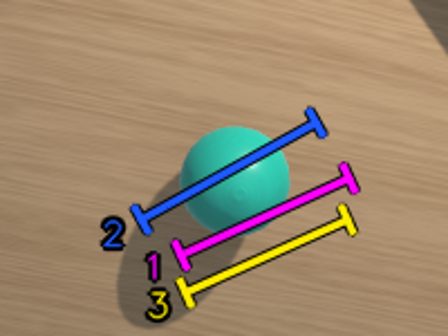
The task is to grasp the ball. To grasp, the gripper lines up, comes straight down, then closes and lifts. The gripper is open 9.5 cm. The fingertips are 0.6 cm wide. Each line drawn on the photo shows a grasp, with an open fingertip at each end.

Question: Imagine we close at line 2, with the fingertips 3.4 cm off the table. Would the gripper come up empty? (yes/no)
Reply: no
